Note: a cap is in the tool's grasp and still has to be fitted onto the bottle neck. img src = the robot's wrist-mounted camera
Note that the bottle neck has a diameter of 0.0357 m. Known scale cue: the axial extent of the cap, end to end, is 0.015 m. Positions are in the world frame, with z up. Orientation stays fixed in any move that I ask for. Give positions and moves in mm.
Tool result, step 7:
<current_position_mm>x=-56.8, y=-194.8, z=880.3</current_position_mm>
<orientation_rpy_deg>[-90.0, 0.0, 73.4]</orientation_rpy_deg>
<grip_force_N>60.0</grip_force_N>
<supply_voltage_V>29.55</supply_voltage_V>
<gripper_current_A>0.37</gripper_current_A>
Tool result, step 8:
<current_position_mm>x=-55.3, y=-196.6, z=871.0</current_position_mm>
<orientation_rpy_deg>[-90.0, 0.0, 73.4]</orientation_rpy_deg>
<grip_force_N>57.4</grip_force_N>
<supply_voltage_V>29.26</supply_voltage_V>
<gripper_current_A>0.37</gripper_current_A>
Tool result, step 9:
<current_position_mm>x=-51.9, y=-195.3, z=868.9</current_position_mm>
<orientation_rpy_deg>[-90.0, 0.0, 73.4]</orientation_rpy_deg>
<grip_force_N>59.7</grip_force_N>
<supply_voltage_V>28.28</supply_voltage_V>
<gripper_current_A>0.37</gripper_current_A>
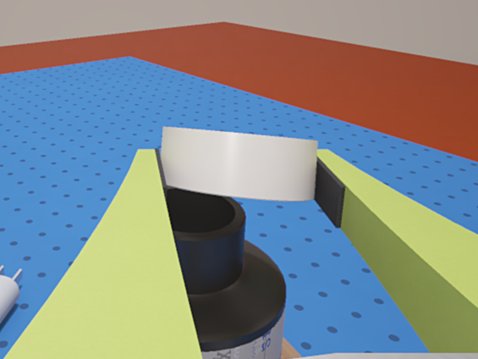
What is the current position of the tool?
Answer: x=-51.9, y=-195.3, z=868.9
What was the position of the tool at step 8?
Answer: x=-55.3, y=-196.6, z=871.0
